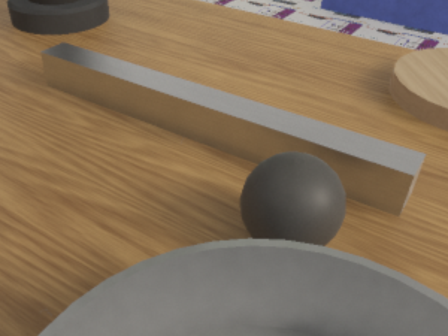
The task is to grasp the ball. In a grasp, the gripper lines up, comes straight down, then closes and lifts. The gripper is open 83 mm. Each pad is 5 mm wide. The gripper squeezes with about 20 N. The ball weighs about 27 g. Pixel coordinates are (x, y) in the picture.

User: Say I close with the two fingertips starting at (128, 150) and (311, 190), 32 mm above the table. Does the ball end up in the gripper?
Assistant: No
